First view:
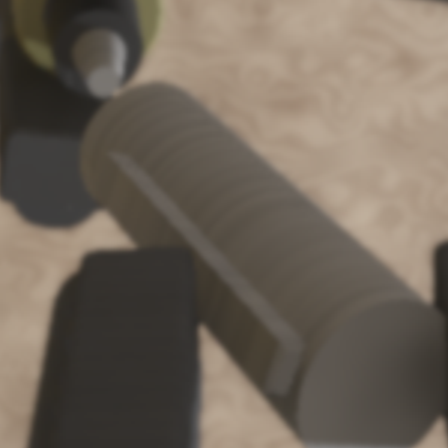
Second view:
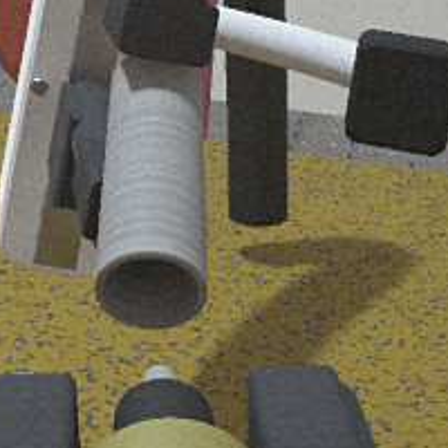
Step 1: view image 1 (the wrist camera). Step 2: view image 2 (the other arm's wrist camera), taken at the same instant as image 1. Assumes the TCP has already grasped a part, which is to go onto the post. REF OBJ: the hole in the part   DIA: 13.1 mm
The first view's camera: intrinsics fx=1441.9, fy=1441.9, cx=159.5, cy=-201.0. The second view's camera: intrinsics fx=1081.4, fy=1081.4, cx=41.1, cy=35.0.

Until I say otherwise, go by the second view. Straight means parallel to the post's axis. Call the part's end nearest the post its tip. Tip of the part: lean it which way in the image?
Right
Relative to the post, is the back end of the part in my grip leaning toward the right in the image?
Yes
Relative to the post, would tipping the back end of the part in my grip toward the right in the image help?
No
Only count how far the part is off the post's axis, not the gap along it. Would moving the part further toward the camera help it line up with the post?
No
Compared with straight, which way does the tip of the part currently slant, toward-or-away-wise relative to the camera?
Away from the camera
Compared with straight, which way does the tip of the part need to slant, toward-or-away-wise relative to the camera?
Toward the camera
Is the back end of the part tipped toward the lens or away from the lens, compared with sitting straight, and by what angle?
Toward the lens, 16.5°
